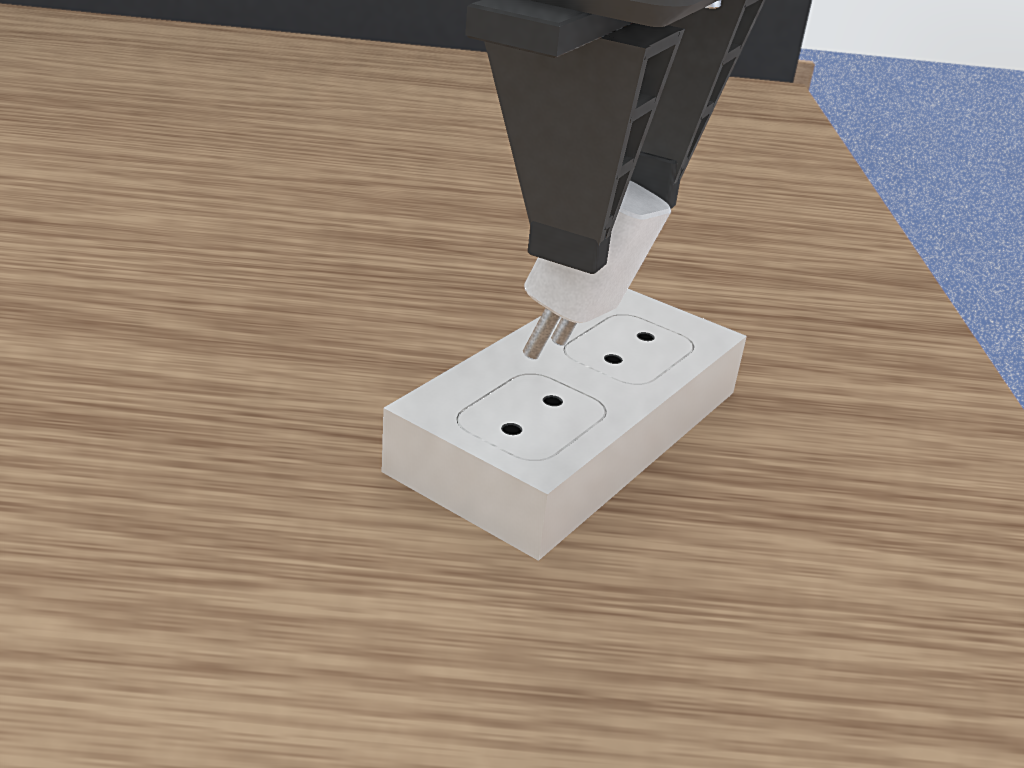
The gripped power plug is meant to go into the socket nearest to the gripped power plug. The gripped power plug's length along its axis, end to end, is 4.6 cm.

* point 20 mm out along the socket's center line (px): (540, 351)
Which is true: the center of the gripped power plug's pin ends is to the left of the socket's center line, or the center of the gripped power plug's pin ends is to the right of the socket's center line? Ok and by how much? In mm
right, 1 mm
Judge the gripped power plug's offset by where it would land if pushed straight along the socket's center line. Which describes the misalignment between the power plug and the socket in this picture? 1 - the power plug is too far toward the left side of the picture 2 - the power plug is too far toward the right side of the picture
2
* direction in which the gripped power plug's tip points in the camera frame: [-0.43, 0.81, 0.39]
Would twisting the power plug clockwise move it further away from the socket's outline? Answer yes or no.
No
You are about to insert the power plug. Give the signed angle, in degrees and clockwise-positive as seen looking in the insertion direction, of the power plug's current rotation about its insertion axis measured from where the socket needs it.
-8°
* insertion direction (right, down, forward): [-0.09, 0.84, 0.53]
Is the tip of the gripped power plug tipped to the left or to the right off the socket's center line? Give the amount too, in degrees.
left, 20 degrees
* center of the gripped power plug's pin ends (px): (543, 348)
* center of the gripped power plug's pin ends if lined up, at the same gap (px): (540, 347)
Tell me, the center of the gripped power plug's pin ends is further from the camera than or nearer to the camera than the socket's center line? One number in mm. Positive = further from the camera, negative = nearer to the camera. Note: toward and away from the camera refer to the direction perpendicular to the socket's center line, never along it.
-1
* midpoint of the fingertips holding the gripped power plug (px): (605, 228)
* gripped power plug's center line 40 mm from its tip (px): (616, 214)
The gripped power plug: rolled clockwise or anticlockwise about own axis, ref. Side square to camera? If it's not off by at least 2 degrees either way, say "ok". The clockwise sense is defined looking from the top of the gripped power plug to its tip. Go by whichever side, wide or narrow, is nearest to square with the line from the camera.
clockwise
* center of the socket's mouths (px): (532, 414)
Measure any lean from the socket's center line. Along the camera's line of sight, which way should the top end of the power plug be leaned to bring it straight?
Toward the camera
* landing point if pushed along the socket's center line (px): (535, 416)
